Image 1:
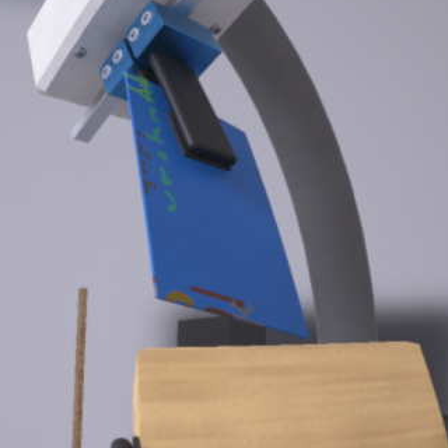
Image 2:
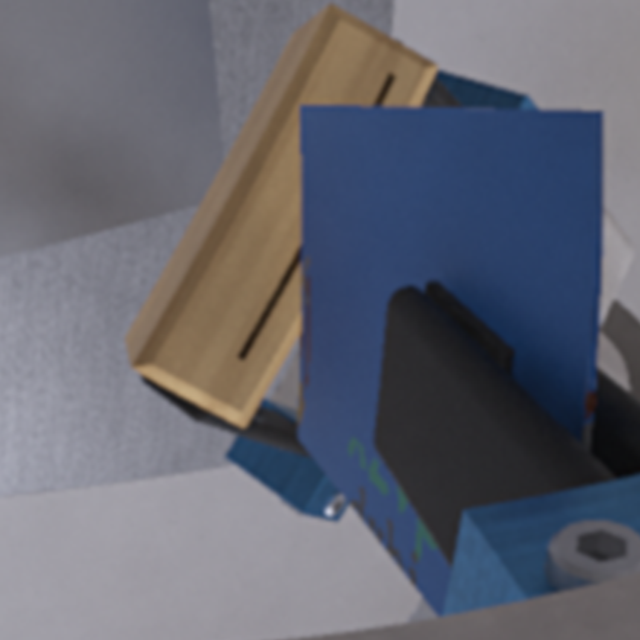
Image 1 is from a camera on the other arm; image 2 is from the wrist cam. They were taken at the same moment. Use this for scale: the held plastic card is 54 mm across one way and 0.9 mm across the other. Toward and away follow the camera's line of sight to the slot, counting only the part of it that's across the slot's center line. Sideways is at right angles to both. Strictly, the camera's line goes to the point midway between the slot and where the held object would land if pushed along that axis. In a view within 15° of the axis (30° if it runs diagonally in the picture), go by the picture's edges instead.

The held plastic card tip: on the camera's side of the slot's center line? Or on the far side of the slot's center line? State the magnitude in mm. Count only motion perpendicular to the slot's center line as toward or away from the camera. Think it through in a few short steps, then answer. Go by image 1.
Image 1: tip at (244, 321), slot at (290, 355)
Image 2: tip at (303, 275), slot at (320, 216)
Let g be the gap along the axis, d the offset away from image 1's camera, and s the offset to the right in image 1
s ≈ -9.5 mm
In image 1 it looks 10.6 mm out along the axis: 0.9 g - 0.44 d - 0.02 s = 10.6
In image 2 it looks 9.6 mm across the axis (down is positive): -0.69 d - 0.72 s = 9.6
Solving: g = 9.6 mm, d = -4.0 mm
Final answer: 4.0 mm to the camera's side
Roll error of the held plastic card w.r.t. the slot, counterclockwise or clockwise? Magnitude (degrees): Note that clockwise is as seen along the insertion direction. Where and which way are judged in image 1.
31° counterclockwise
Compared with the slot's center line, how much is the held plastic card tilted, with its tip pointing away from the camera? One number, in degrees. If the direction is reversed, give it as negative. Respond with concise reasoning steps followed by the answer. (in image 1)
Tip at (244, 321)
50 mm back along its center line: (209, 174)
If it were straight, that would be at (215, 185)
The difference has a component of 13.4 px towards the camera
At about 2.43 px/mm, that's 13.4 / 2.43 = 5.5 mm
Its rear end leans asin(5.5 / 50) = 6° that way, so its tip points away from the camera
Final answer: +6
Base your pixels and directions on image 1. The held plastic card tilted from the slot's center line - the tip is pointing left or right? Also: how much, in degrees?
1° right
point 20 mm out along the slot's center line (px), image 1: (274, 288)
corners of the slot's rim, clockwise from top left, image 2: (387, 76), (394, 80), (246, 357), (238, 353)
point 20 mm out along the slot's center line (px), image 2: (350, 219)
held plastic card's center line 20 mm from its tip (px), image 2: (341, 300)
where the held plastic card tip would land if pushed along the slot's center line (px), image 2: (291, 270)
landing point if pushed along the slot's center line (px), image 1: (250, 356)
